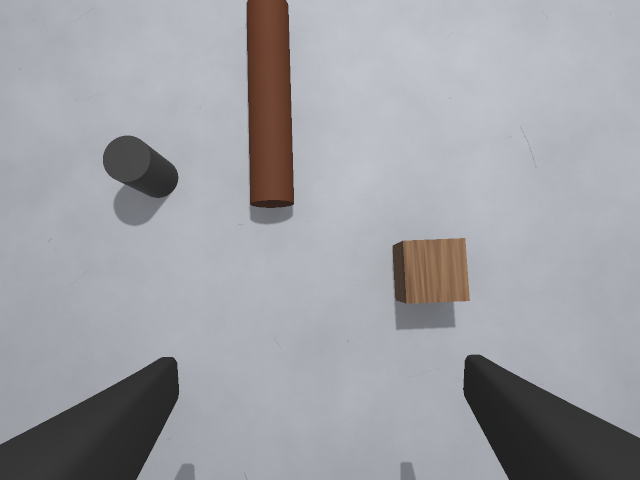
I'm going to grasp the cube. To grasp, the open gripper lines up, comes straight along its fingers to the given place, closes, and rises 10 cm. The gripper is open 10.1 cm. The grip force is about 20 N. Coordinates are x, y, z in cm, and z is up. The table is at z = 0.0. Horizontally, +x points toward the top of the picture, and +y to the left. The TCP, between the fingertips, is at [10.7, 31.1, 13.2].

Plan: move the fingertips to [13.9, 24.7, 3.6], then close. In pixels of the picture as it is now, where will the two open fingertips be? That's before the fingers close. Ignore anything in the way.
[345, 281] and [517, 280]

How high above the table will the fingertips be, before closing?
3.6 cm

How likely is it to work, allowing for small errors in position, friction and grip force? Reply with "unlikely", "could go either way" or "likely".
likely

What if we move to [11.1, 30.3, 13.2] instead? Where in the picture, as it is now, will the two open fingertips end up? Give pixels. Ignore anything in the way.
[200, 365] and [485, 363]

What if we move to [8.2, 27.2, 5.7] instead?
[298, 391] and [491, 389]

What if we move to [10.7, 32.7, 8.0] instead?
[181, 352] and [394, 350]

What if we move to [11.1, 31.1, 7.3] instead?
[218, 339] and [423, 337]
